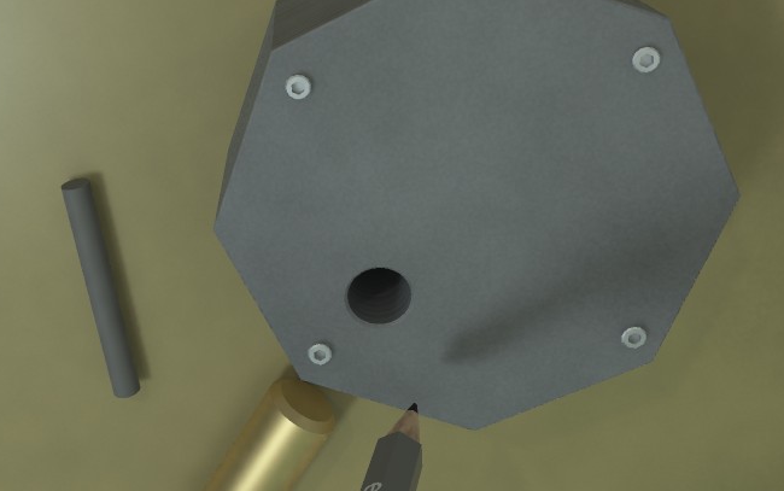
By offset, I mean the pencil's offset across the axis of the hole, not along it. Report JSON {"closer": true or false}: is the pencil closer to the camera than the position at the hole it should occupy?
{"closer": false}
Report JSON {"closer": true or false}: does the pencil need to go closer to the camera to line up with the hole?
{"closer": true}
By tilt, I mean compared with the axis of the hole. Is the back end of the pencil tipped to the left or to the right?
left
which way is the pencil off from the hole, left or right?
right
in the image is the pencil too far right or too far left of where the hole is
too far right
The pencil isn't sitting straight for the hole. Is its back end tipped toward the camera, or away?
Toward
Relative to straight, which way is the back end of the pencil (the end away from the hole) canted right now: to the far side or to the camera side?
Camera side
